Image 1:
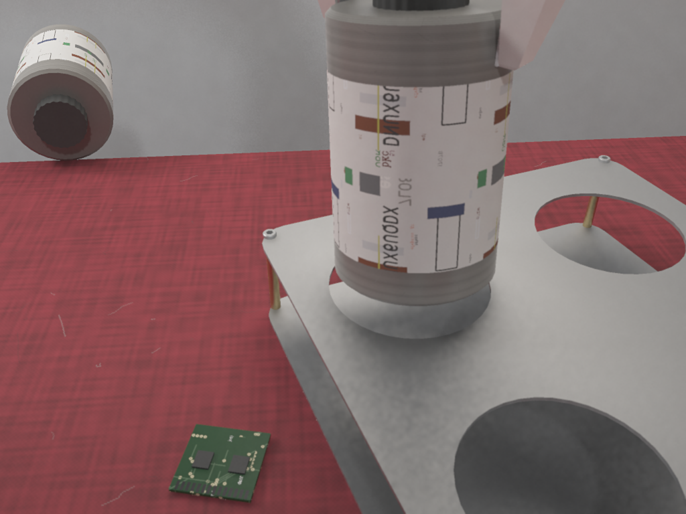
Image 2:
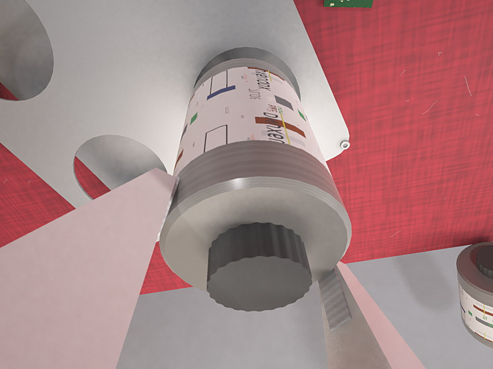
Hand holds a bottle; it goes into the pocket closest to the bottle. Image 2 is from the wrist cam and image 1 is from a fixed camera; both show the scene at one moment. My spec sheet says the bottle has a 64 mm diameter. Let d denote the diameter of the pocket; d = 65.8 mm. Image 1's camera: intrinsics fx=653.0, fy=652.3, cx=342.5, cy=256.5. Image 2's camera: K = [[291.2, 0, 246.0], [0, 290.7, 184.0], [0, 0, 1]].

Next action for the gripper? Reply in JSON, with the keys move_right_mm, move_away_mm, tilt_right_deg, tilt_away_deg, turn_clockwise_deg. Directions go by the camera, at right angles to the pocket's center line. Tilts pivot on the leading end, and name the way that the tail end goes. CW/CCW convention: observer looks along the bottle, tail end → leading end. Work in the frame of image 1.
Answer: {"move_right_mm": -1.5, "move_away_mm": -1.8, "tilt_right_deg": 3, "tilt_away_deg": -8, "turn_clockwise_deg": 0}

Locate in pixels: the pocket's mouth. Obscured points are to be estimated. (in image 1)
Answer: [409, 283]

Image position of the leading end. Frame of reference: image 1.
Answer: [414, 266]

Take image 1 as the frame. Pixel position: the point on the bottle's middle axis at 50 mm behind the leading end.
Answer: [417, 147]

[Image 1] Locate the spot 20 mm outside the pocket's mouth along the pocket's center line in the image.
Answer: [412, 243]

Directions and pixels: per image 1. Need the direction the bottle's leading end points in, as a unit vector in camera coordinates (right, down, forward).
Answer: [0.03, 0.88, 0.47]

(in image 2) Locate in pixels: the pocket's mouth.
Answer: [246, 106]

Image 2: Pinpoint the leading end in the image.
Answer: [243, 113]

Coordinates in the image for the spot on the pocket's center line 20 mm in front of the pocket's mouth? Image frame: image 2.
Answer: [246, 117]

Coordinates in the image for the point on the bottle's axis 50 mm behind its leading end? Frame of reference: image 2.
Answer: [248, 164]

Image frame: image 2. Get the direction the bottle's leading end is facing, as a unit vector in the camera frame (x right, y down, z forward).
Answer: [-0.05, -0.66, 0.75]

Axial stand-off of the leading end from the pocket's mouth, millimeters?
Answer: 7 mm

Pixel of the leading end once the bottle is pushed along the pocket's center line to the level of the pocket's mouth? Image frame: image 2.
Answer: [244, 109]

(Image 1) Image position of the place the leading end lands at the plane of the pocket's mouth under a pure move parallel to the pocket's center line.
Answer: [413, 280]

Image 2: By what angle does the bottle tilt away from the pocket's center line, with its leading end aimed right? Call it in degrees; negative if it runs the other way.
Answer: -3

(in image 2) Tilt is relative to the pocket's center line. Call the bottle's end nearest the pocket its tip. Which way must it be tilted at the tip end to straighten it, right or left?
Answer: right

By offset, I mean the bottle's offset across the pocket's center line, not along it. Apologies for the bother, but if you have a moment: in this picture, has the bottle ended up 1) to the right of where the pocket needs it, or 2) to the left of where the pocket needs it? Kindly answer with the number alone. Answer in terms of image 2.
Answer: 2

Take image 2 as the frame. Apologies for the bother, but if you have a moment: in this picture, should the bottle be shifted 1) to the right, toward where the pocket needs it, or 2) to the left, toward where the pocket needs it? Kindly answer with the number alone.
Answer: 1
